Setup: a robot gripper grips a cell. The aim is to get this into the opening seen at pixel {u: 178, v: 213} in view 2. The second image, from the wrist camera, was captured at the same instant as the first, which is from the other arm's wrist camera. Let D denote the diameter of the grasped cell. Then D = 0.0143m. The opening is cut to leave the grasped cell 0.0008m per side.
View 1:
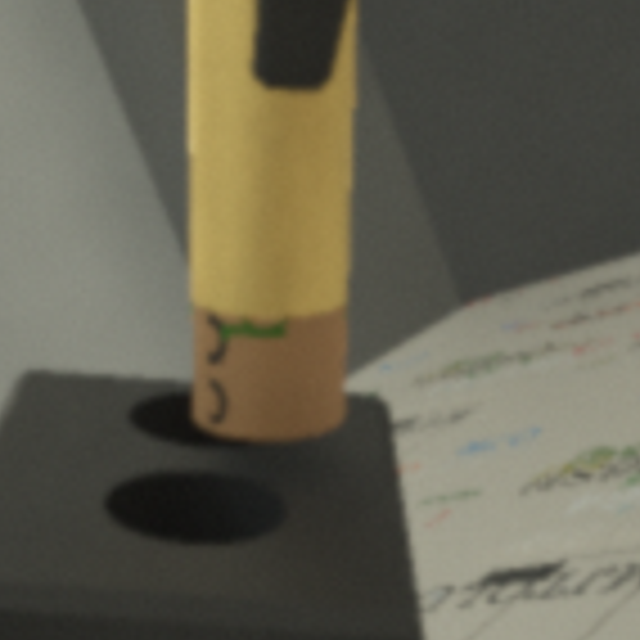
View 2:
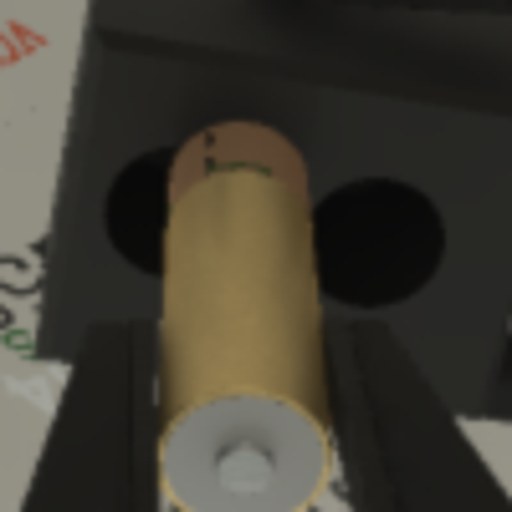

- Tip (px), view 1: (268, 417)
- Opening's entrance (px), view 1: (208, 418)
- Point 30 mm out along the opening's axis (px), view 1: (227, 108)
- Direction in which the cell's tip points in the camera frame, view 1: [0.00, 0.92, 0.40]
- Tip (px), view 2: (238, 181)
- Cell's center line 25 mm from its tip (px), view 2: (241, 303)
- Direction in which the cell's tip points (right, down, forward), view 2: [-0.06, -0.47, 0.88]
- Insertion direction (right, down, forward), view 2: [-0.11, -0.41, 0.90]
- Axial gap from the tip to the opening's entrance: 2.5 mm
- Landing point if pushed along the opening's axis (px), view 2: (237, 172)
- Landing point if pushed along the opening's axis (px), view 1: (267, 442)

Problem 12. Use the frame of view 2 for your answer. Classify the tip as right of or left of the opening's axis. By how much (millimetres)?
6.6 mm right

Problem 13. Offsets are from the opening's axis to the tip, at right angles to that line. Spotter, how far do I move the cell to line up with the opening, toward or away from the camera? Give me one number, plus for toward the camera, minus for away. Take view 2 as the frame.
-4.3 mm

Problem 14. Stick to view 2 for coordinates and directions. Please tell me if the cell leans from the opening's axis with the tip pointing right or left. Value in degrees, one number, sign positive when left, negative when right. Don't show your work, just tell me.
-3

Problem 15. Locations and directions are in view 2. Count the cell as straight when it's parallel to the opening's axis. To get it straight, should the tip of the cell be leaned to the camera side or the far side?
Lean it 3° to the far side.

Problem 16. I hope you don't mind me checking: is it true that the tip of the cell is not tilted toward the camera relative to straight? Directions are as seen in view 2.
No

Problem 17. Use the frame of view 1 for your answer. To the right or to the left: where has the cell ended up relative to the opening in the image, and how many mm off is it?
To the right, 5.8 mm
